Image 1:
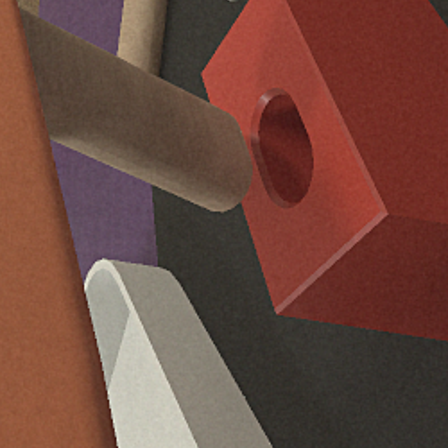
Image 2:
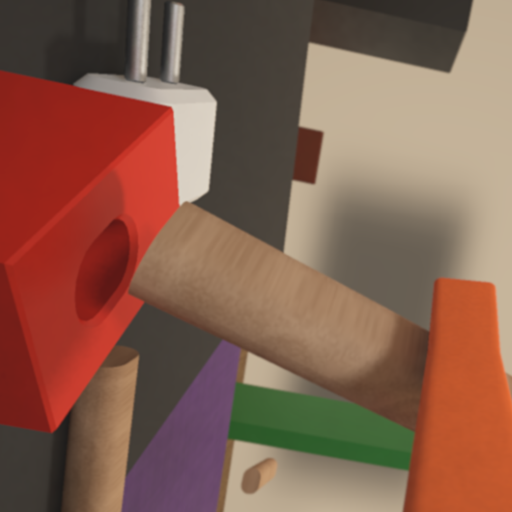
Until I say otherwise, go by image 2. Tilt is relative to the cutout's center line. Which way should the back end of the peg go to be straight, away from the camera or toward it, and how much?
Toward the camera, 13 degrees.
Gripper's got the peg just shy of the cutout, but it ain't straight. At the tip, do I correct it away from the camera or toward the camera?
Away
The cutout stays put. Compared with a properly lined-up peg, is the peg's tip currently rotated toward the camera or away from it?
The tip is rotated 13° toward the camera.
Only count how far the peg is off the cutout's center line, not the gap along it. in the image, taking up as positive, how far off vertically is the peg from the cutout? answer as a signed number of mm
+5 mm
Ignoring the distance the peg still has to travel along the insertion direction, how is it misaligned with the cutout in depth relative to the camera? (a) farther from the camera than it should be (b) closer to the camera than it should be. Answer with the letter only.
b
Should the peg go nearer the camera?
No
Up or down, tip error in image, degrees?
Up 17°
